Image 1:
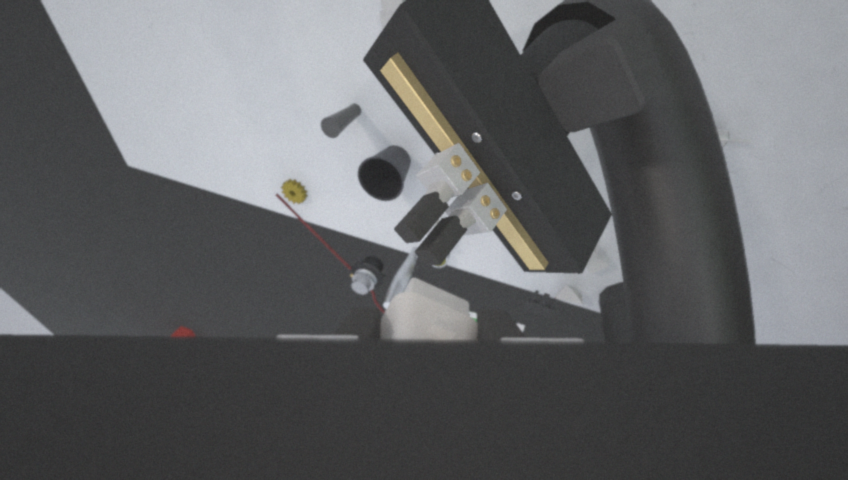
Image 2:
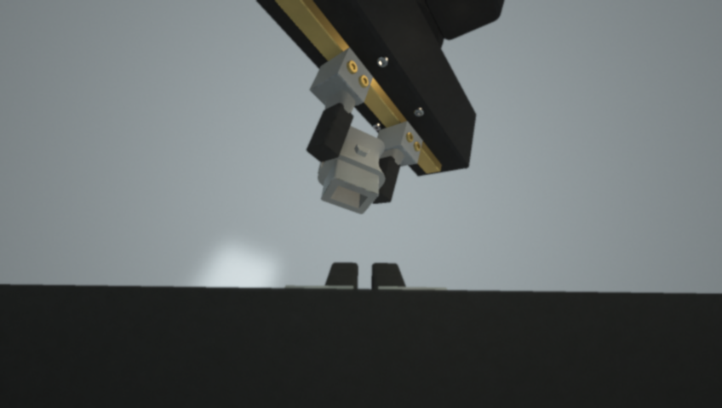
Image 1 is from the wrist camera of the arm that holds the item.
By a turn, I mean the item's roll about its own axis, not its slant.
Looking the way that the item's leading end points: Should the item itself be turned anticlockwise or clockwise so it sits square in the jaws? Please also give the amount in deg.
25° anticlockwise
